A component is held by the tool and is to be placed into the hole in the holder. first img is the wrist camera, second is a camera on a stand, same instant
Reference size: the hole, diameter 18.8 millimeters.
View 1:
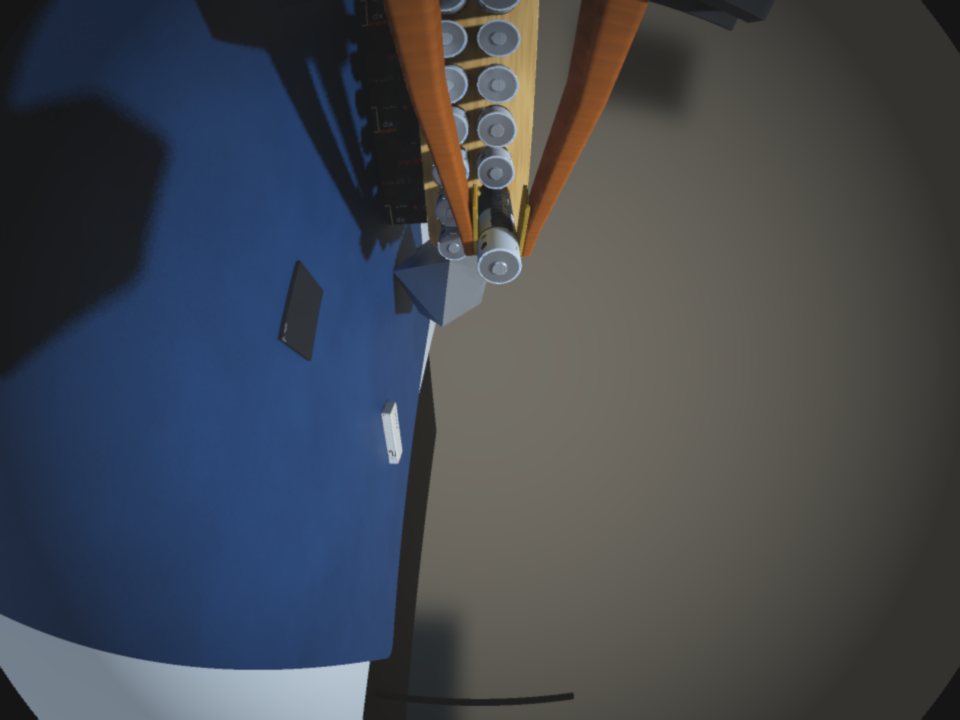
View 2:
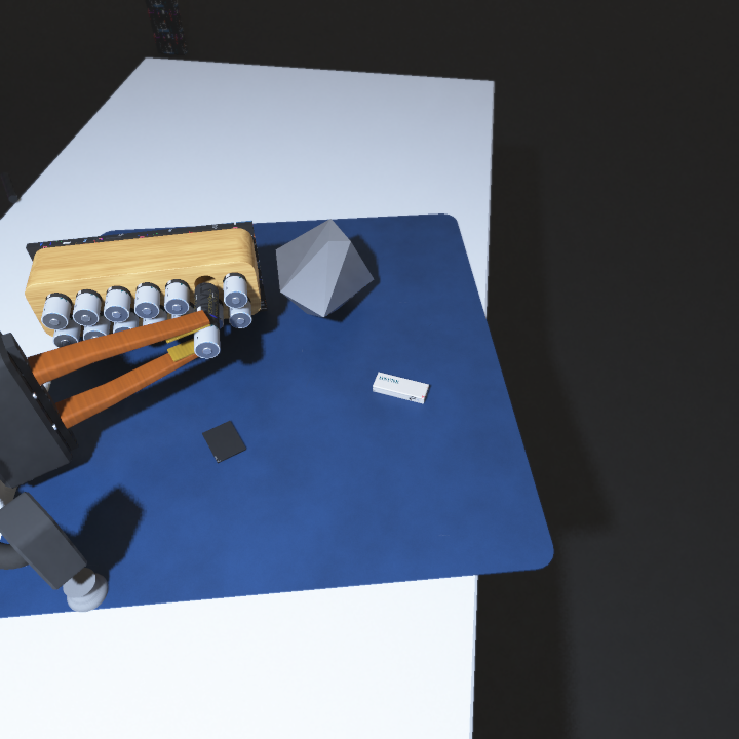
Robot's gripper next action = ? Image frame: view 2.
It's lined up and straight, so slide it straight in.
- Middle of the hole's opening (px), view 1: (493, 195)
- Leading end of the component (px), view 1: (494, 201)
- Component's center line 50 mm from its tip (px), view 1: (498, 248)
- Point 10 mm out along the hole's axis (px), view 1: (494, 202)
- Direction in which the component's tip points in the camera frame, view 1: [0.00, -0.77, 0.63]
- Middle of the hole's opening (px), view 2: (206, 284)
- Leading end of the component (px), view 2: (206, 291)
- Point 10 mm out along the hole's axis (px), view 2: (206, 293)
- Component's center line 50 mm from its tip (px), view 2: (207, 335)
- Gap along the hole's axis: 8.0 mm
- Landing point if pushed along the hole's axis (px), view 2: (206, 284)
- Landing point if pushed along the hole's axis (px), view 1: (493, 195)
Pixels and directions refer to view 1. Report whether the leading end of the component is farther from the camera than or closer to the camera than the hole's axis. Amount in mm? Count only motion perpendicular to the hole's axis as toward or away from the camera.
Farther, 0.2 mm
